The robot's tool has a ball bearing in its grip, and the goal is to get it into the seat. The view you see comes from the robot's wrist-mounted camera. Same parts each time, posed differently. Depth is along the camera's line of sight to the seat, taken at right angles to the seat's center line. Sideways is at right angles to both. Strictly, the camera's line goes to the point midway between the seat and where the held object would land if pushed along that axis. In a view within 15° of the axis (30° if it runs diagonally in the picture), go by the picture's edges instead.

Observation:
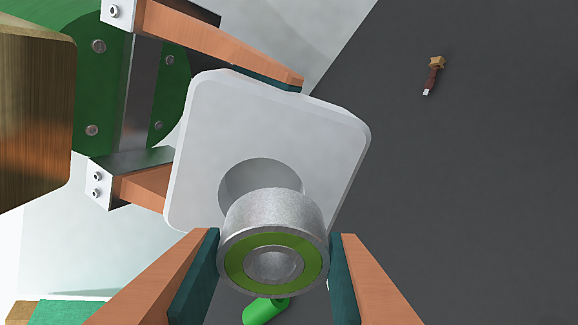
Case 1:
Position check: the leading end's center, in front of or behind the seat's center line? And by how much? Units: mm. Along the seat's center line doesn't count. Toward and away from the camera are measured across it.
behind, 1 mm

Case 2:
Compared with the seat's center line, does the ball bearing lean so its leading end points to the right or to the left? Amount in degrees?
0°
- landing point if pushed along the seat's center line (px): (275, 201)
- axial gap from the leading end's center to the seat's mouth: 12 mm

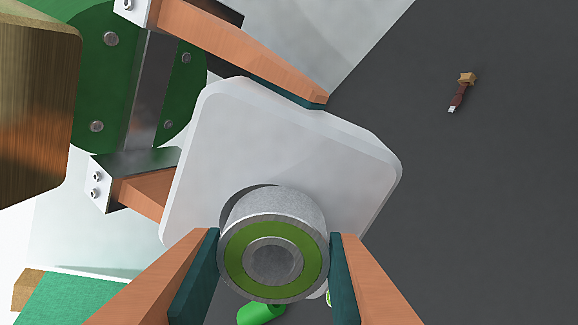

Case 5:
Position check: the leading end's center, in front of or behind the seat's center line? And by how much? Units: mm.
in front, 1 mm

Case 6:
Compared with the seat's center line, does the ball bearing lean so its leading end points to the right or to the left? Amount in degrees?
0°
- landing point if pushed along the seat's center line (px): (277, 226)
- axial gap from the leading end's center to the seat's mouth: 1 mm

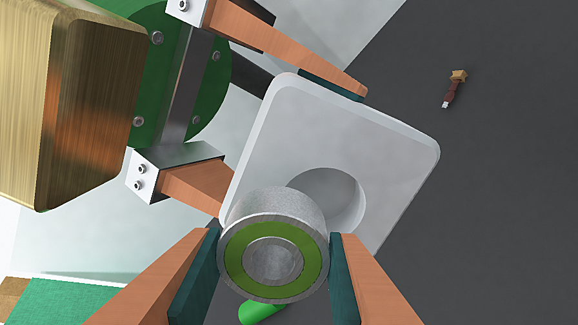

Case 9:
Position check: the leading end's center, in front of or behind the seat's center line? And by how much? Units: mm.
in front, 2 mm

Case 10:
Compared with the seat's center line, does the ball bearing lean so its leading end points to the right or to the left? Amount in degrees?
right, 3°
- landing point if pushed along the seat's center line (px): (277, 207)
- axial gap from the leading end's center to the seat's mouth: 10 mm

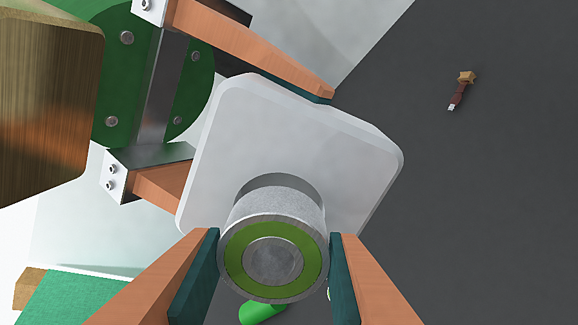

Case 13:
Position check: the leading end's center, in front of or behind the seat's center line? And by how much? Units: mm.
0 mm

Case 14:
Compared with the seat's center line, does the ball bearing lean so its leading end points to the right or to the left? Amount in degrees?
0°
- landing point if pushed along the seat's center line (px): (278, 214)
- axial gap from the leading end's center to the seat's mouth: 7 mm

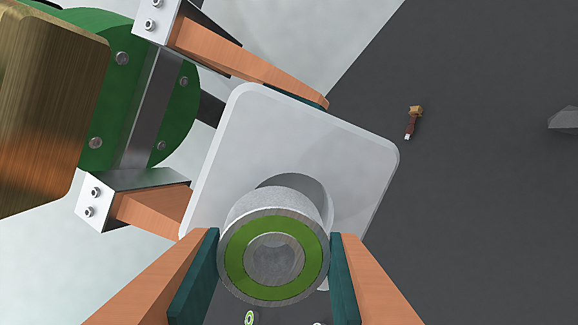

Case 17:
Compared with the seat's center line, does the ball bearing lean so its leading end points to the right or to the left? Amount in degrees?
right, 4°
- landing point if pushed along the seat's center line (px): (272, 220)
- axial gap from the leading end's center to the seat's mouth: 6 mm

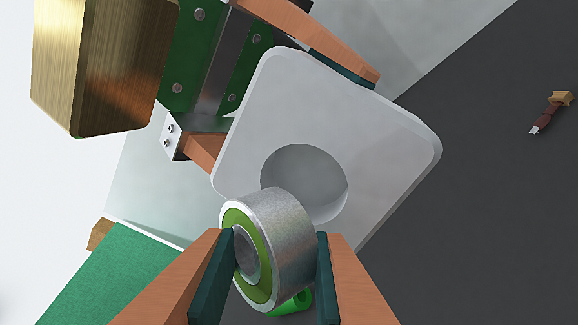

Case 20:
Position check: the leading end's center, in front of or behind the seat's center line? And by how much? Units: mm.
behind, 7 mm

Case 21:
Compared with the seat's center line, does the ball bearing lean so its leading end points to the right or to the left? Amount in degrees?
right, 32°
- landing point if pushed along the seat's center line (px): (296, 207)
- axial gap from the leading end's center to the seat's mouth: 14 mm

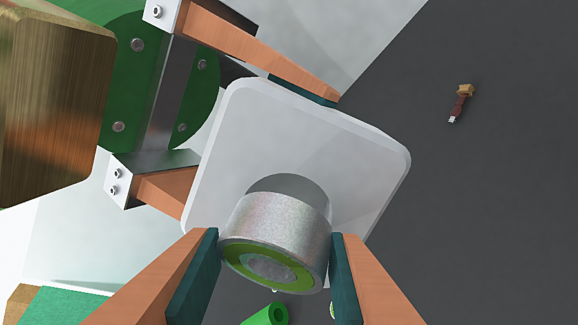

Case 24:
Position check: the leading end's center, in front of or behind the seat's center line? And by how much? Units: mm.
in front, 2 mm

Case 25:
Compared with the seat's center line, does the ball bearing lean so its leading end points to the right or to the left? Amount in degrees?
right, 13°
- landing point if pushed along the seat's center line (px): (284, 209)
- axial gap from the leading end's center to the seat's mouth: 7 mm

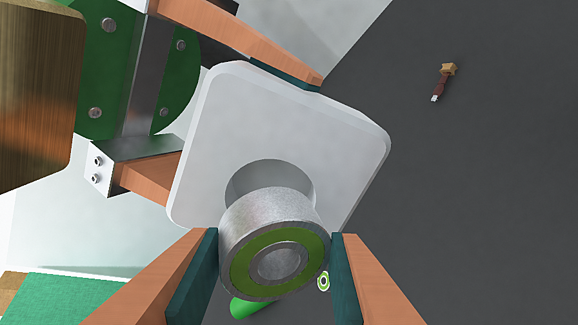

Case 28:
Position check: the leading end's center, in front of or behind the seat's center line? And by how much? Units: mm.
behind, 2 mm

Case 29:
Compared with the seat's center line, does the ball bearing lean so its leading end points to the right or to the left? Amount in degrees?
left, 15°
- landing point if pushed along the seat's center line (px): (270, 206)
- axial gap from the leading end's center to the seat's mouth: 9 mm
